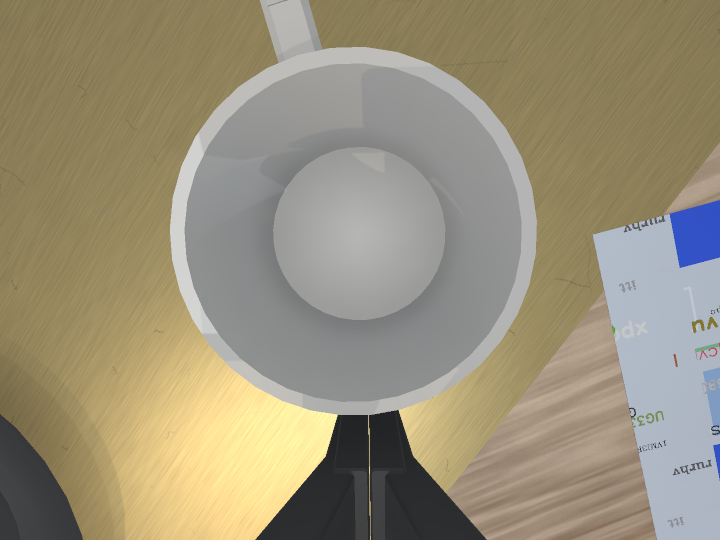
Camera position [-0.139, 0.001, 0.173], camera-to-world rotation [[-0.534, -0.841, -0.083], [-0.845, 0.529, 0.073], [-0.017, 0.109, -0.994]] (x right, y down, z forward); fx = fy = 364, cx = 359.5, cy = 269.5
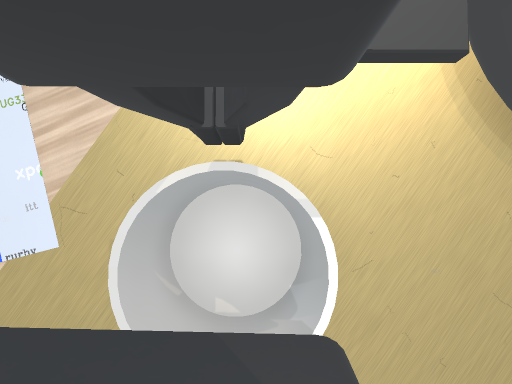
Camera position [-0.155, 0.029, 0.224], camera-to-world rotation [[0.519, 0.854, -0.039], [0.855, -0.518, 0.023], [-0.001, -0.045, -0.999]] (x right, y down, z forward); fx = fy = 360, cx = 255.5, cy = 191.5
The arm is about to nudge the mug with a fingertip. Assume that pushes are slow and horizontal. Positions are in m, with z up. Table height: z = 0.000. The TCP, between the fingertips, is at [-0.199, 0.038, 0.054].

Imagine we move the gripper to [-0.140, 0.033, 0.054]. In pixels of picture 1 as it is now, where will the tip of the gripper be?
[286, 284]

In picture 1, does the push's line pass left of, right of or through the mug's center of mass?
Left of it

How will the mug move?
It slides, and turns clockwise by about 20° (seen from above).

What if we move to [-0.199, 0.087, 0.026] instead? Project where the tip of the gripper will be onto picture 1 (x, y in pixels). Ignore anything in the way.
[271, 453]

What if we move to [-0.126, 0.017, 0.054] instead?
[305, 222]

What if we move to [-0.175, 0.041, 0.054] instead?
[324, 380]

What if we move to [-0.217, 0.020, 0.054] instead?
[439, 448]

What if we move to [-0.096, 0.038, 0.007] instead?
[246, 191]

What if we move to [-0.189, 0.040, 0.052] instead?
[348, 410]
